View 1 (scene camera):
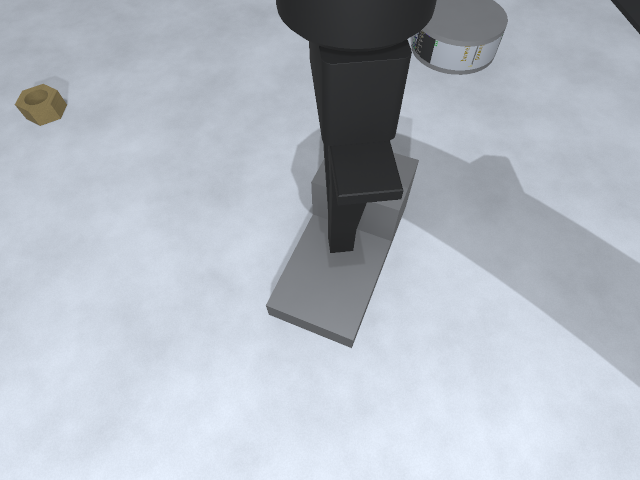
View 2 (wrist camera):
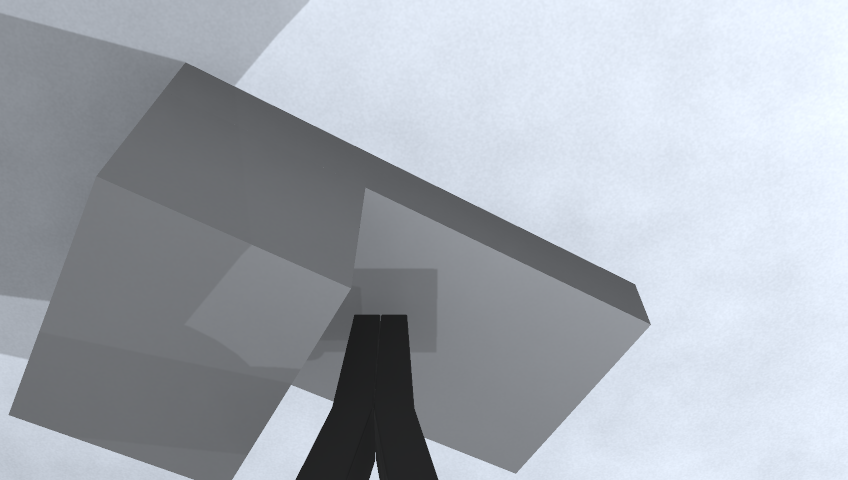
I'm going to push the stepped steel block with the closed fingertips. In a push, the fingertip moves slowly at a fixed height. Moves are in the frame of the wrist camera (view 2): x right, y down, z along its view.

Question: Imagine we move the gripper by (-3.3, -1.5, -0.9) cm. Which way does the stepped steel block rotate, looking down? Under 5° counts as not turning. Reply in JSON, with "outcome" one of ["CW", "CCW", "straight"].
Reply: {"outcome": "straight"}

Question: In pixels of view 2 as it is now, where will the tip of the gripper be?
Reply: (229, 278)

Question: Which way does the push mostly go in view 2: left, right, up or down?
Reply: left

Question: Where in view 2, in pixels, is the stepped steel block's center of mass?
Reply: (299, 293)

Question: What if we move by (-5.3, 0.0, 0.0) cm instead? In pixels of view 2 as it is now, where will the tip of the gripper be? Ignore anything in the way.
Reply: (149, 341)

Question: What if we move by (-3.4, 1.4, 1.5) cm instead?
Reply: (250, 388)
